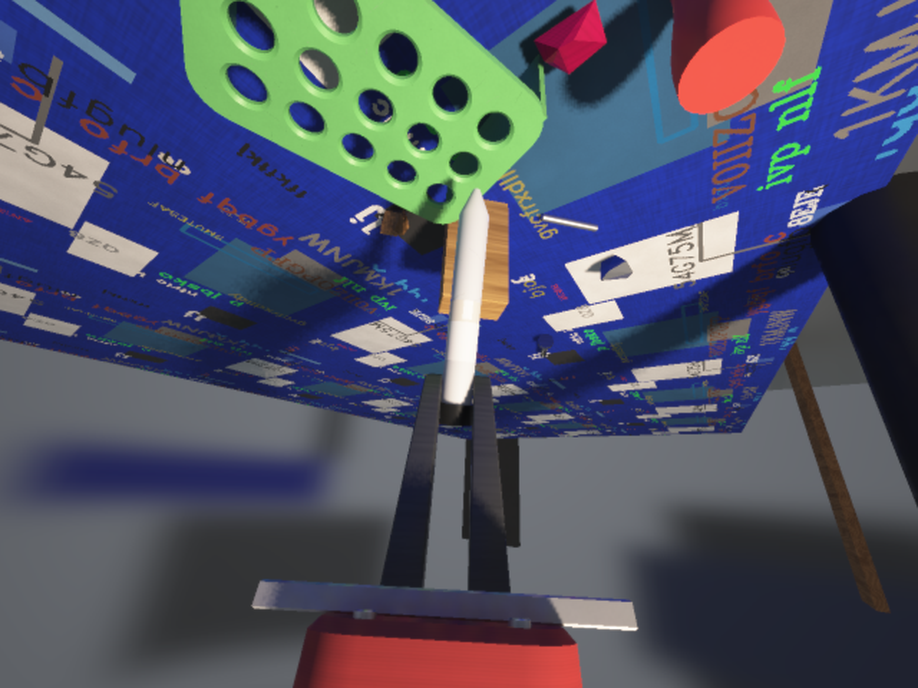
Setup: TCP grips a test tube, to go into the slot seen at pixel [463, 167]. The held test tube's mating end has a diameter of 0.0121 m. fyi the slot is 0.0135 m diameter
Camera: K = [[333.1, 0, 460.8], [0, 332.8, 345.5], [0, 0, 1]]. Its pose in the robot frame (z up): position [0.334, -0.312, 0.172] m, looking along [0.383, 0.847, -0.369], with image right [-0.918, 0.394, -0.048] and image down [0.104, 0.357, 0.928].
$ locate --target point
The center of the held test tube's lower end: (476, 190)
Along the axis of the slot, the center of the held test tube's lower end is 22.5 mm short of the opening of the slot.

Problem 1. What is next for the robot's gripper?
Swing the test tube's back end 3° right and 18° towards the camera, pivoting on its tip. Move the test tube 6 mm left and 9 mm away from the camera. Then push it straight in.
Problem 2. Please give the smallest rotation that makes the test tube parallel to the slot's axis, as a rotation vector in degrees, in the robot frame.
[16, -10, 0]
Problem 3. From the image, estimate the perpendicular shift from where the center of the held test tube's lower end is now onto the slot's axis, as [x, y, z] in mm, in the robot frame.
[9.1, 5.5, 0.0]
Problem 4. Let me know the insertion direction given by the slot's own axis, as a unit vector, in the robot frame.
[0.00, 0.00, -1.00]
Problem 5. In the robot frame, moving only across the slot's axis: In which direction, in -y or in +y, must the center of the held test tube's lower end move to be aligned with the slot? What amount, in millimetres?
+y, 6 mm
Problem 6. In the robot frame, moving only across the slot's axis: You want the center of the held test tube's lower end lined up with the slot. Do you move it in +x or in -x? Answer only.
+x
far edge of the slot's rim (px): (463, 180)
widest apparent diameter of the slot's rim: 30 px
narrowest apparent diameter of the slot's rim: 26 px
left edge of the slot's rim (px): (448, 167)
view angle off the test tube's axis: 62°
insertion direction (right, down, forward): [0.05, -0.93, 0.37]
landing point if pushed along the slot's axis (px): (478, 150)
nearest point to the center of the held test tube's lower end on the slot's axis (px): (461, 206)
